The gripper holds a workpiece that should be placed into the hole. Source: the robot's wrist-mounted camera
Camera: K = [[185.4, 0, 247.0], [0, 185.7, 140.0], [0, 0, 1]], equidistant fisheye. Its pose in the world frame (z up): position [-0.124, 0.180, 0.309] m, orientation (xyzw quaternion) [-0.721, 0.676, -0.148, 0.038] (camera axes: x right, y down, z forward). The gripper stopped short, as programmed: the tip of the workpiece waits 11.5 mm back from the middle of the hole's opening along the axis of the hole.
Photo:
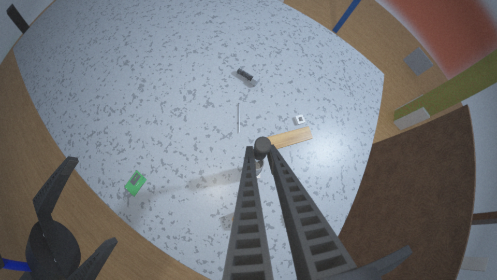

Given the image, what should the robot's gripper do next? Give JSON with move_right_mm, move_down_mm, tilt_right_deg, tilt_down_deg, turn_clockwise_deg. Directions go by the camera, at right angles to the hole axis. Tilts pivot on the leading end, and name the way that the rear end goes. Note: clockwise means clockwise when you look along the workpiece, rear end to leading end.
{"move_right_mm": 0.8, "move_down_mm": 0.1, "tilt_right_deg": 0, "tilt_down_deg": 0, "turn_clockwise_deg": 0}
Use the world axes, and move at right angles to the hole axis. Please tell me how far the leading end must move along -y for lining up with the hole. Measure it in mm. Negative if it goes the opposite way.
1
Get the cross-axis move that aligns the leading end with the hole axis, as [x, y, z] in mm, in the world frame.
[-0.1, -0.8, 0.1]
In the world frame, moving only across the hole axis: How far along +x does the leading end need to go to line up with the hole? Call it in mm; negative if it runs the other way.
0
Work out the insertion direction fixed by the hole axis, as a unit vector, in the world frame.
[0.00, -0.15, -0.99]
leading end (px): (256, 161)
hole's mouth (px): (256, 162)
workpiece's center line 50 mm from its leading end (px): (260, 152)
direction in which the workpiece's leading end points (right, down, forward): [-0.01, 0.26, 0.97]
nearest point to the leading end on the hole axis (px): (257, 161)
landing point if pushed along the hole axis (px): (256, 162)
